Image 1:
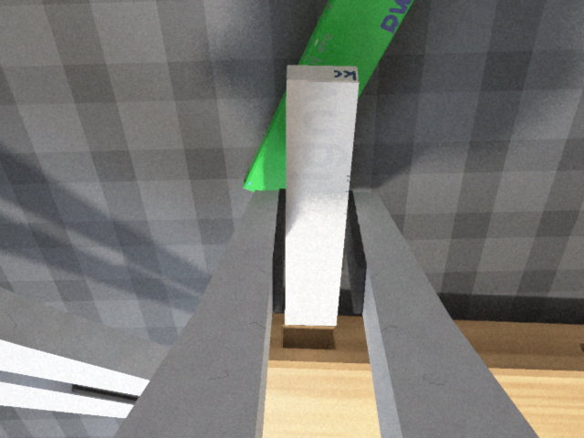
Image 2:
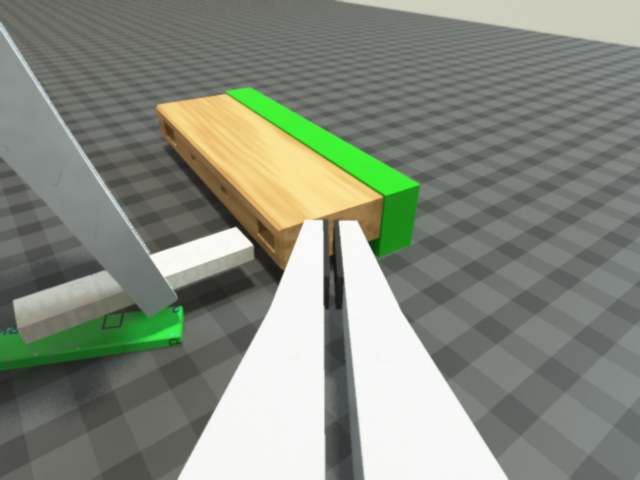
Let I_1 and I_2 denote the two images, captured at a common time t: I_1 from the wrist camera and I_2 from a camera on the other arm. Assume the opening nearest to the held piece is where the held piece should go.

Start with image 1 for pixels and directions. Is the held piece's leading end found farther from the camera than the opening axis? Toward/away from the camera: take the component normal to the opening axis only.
Yes

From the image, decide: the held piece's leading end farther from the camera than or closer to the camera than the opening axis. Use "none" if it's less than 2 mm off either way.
none

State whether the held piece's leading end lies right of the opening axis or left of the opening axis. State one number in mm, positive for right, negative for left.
-0.1
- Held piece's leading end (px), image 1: [310, 316]
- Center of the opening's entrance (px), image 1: [308, 337]
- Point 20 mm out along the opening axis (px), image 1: [313, 297]
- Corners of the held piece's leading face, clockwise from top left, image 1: [285, 307], [335, 308], [335, 326], [285, 325]
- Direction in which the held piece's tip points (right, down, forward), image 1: [-0.01, 0.74, 0.67]
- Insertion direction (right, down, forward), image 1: [-0.05, 0.74, 0.67]
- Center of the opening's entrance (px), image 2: [264, 234]
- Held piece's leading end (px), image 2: [245, 242]
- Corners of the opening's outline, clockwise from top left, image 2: [256, 218], [273, 236], [274, 251], [257, 233]
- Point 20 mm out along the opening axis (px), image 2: [222, 248]
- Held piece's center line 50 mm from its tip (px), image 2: [126, 284]
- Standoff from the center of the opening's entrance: 9.5 mm
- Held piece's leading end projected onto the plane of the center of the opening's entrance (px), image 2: [265, 236]
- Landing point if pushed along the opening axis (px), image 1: [308, 334]
